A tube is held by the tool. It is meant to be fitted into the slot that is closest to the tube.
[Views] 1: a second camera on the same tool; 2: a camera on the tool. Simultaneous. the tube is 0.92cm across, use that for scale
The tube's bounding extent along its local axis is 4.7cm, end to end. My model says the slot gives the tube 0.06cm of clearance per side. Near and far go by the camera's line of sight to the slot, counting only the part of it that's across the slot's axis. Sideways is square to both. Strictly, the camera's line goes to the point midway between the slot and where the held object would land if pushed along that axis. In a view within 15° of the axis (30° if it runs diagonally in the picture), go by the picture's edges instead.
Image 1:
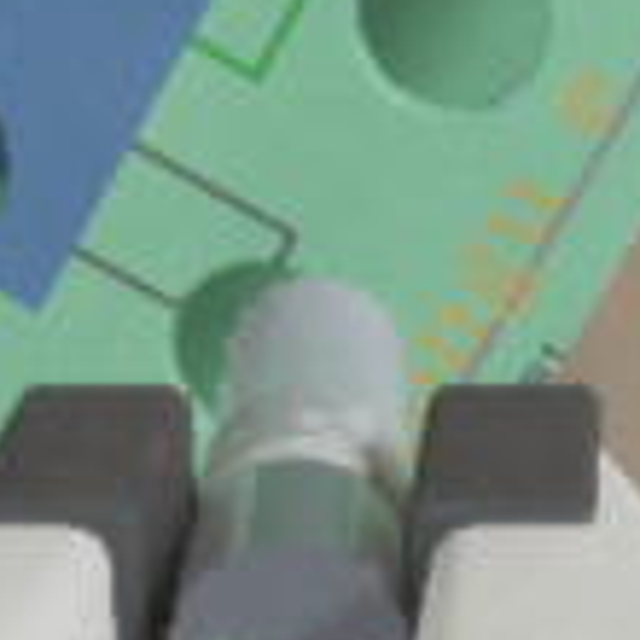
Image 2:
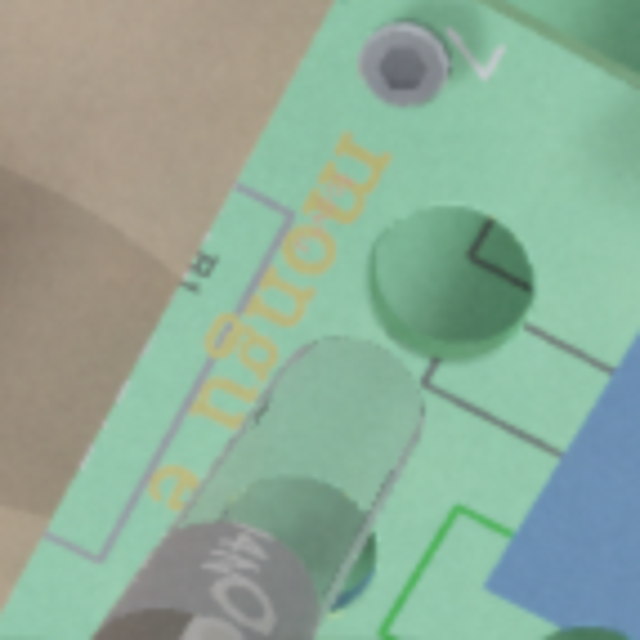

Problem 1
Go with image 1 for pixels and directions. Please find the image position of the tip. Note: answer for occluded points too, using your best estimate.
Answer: [314, 359]
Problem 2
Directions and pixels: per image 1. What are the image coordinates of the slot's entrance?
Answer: [258, 355]
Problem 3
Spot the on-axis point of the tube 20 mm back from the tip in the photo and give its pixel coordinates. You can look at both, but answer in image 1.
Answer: [306, 463]
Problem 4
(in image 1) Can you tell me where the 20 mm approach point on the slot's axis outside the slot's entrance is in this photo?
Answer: [213, 448]
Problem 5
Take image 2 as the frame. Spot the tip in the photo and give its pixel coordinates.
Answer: [351, 401]
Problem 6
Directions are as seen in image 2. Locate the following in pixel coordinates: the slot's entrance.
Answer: [451, 284]
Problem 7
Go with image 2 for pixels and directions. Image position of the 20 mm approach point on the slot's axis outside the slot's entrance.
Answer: [398, 425]
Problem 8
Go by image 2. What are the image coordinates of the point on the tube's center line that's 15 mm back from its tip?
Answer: [278, 521]
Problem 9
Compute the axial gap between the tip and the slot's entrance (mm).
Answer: 11.6 mm
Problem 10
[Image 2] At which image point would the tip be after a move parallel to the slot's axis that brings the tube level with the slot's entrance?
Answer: [385, 322]
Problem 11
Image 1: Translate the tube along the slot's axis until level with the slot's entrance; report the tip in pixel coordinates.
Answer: [334, 310]
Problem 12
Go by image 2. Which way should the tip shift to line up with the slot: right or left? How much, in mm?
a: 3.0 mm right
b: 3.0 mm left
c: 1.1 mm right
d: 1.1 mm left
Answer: a
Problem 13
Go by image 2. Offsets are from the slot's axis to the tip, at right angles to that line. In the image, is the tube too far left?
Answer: Yes
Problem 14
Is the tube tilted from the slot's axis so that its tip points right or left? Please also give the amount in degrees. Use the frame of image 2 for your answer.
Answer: right, 4°
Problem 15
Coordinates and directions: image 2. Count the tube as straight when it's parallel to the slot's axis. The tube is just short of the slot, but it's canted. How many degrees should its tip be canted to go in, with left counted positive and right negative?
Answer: +4°
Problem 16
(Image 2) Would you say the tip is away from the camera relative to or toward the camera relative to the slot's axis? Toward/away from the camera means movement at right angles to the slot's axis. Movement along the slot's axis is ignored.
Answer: away
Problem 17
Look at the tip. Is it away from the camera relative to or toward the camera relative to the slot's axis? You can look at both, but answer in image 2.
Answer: away
